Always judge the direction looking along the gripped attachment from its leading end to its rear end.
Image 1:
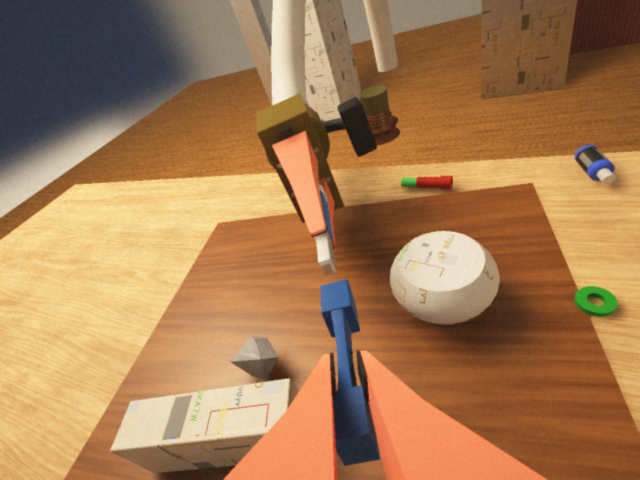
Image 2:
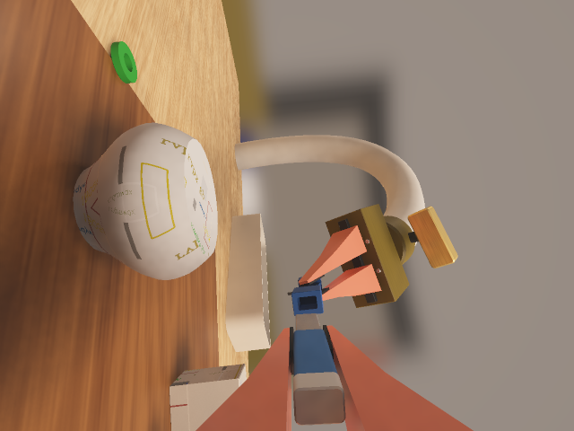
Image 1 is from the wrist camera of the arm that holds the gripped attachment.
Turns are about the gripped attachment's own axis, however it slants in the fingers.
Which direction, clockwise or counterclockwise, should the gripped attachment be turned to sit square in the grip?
Counterclockwise
